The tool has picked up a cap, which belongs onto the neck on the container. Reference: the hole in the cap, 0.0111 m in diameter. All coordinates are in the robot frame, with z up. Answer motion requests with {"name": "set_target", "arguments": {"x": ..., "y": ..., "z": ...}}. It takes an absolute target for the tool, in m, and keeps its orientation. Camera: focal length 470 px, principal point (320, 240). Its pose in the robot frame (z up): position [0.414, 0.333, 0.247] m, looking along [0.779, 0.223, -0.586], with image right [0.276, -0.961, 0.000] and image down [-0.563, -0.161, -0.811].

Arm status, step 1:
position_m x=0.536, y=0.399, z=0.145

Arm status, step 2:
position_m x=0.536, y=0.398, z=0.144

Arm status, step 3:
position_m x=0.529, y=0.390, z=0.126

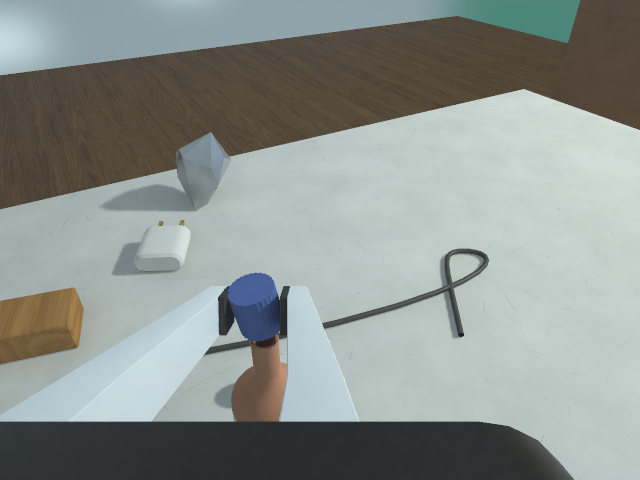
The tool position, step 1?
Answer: x=0.536, y=0.399, z=0.145
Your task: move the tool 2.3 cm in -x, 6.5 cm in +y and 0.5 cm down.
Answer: {"name": "set_target", "arguments": {"x": 0.506, "y": 0.455, "z": 0.121}}
